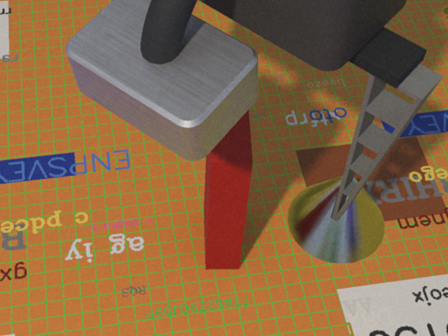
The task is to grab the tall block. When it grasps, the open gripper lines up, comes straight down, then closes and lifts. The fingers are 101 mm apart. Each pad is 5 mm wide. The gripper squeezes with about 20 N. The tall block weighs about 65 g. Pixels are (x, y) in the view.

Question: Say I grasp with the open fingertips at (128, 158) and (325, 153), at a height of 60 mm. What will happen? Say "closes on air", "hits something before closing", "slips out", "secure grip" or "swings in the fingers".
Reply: secure grip
